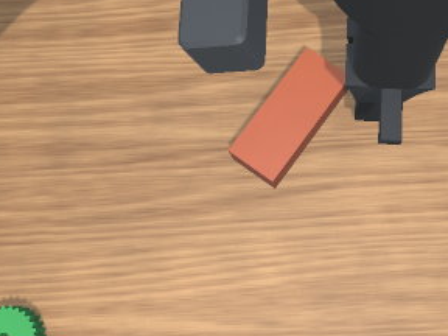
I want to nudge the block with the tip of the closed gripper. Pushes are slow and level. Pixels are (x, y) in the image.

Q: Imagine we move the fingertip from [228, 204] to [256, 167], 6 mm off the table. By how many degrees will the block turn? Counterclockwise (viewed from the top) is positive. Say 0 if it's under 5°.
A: 0
